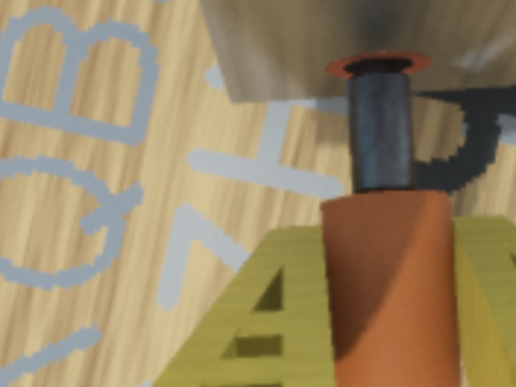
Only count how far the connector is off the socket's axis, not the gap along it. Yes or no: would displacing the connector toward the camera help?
No
